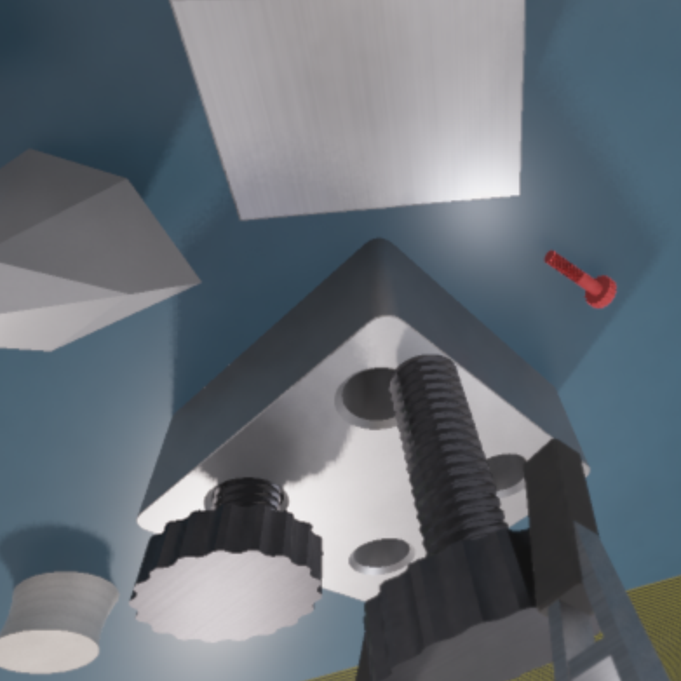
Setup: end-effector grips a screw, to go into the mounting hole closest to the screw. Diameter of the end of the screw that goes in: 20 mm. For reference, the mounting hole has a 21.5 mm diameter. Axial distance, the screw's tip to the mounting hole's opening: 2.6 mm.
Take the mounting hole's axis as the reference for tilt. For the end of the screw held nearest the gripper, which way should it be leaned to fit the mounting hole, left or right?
left
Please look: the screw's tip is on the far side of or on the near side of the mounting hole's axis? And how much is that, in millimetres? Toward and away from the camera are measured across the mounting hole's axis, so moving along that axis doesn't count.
Near side, 9.4 mm
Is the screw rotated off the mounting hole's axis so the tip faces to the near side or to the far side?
Near side
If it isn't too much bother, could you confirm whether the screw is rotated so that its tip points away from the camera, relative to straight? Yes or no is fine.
No
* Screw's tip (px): (423, 376)
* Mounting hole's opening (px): (379, 399)
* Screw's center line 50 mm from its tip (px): (468, 544)
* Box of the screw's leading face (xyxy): [391, 354, 454, 397]
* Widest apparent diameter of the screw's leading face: 65 px
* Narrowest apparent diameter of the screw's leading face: 41 px
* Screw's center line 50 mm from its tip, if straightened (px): (448, 533)
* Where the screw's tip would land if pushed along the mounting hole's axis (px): (422, 370)
